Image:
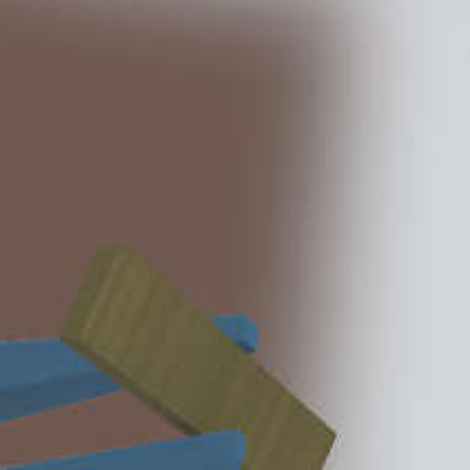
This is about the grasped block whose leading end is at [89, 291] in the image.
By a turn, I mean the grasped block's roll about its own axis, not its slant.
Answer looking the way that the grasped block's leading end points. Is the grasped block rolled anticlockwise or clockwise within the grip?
anticlockwise
